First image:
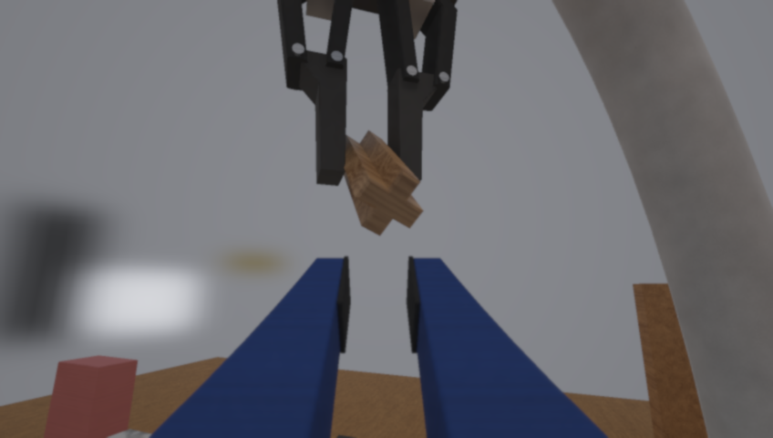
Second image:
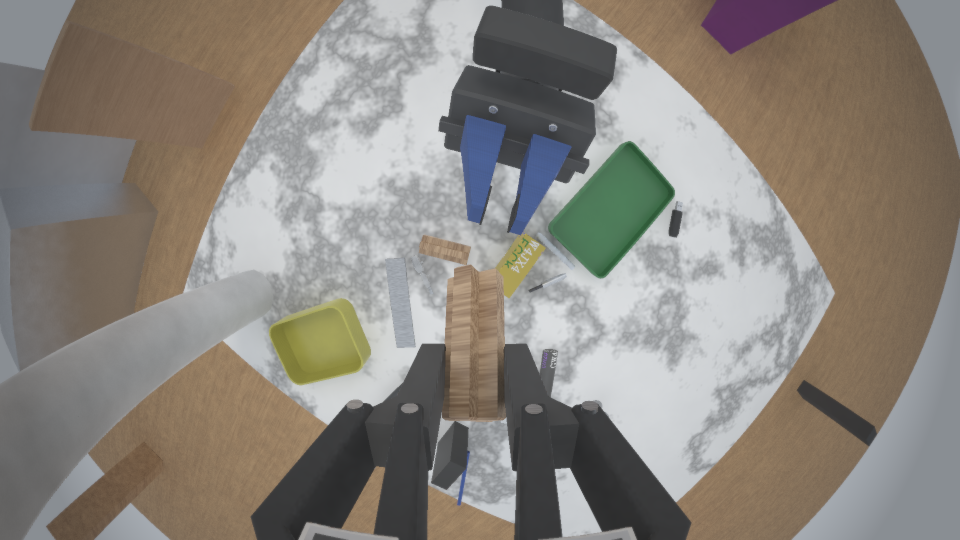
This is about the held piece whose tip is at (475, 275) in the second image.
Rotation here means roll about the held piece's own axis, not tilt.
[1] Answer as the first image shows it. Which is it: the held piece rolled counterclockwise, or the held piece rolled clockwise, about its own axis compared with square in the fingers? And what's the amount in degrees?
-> Clockwise, 26°

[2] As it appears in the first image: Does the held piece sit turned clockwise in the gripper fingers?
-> Yes

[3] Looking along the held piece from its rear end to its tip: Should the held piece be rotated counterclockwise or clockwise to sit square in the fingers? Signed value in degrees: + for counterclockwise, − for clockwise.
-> -26

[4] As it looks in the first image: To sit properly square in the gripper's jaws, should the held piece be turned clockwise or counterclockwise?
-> Counterclockwise
